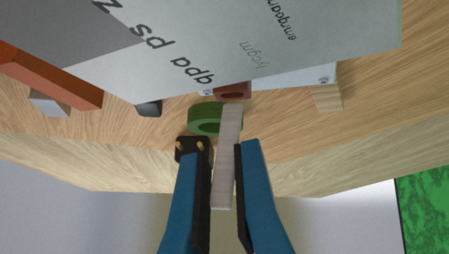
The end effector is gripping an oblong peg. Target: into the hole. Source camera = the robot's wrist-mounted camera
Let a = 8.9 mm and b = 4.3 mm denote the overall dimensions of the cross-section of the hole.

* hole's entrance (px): x=232, y=95
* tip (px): x=233, y=104
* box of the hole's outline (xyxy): [220, 92, 243, 98]
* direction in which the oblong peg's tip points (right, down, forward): [0.12, -0.87, 0.47]
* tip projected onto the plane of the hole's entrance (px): x=233, y=97
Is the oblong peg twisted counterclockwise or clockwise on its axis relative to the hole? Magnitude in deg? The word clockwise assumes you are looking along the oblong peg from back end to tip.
0 deg
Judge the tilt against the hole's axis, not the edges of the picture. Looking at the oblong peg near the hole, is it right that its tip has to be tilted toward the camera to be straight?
Yes
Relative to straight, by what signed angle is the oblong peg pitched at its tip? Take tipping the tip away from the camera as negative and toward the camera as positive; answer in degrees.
-10°
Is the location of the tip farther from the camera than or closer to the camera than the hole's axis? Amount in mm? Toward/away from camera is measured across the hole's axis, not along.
1.4 mm farther
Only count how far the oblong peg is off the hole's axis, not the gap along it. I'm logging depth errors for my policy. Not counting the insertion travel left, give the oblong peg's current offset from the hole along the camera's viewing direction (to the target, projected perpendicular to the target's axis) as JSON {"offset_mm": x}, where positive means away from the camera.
{"offset_mm": 1.4}
